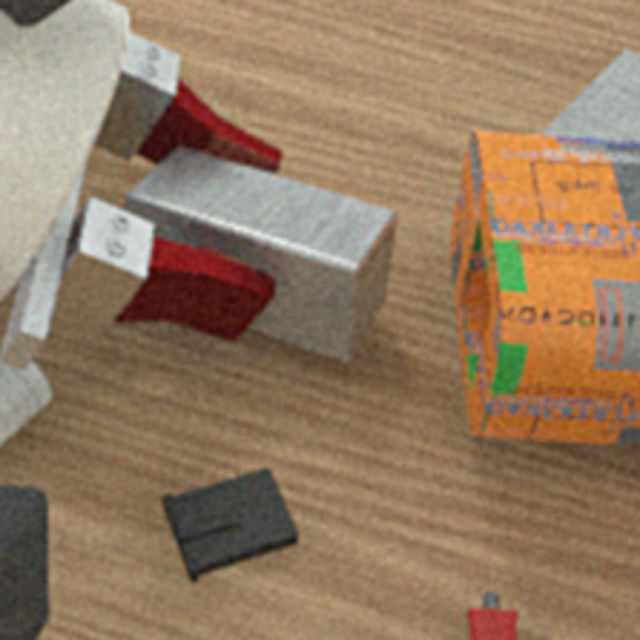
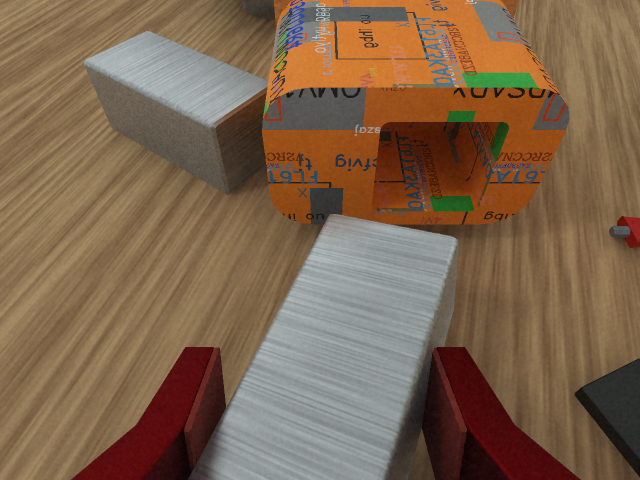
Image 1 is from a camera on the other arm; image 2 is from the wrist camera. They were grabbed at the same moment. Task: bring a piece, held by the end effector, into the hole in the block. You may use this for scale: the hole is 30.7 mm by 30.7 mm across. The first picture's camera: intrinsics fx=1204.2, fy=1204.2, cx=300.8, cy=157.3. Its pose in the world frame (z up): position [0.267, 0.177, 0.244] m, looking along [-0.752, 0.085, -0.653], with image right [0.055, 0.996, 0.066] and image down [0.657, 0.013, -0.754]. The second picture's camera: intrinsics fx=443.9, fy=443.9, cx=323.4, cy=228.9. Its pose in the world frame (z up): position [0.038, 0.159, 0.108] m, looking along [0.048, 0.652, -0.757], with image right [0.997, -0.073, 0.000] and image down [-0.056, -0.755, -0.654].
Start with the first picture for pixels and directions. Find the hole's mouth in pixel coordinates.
(474, 303)

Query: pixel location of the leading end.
(373, 286)

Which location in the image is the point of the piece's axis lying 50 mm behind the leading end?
(198, 230)

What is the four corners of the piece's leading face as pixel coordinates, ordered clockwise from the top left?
(398, 214), (386, 300), (348, 360), (359, 270)

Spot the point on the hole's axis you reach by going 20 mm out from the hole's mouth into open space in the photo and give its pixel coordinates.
(392, 299)

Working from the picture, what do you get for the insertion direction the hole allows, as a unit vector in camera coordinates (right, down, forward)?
[1.00, 0.06, 0.03]

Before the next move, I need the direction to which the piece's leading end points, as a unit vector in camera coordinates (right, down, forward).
[0.91, 0.27, -0.31]

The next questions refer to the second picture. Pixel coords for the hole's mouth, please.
(434, 171)

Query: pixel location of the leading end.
(394, 262)

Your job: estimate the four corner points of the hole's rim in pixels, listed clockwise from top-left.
(381, 121), (511, 121), (477, 211), (370, 211)

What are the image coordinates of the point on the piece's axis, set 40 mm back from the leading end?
(331, 424)

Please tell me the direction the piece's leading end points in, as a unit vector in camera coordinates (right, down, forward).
[0.39, -0.73, 0.56]

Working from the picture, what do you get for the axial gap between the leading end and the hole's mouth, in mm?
23.3 mm

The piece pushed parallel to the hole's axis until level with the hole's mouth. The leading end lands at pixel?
(385, 194)

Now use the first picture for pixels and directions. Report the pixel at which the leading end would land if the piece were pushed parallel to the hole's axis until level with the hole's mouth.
(465, 291)

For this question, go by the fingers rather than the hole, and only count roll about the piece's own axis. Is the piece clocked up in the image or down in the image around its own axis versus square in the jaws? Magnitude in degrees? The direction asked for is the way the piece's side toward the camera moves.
Up, 11.0°

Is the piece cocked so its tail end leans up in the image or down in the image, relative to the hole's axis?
Up

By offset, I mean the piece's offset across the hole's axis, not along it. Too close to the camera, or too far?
Too far.

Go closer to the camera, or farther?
Closer.

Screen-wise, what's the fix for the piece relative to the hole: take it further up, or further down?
Take it further down on the screen.

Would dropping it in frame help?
Yes

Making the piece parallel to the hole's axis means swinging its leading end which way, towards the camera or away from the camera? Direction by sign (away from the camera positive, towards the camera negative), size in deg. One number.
+18.6

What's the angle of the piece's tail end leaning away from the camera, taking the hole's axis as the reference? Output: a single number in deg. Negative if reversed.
+18.6

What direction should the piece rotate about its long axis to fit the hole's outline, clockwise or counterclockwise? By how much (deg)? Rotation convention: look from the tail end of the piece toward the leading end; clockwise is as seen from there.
Clockwise, 10.3°
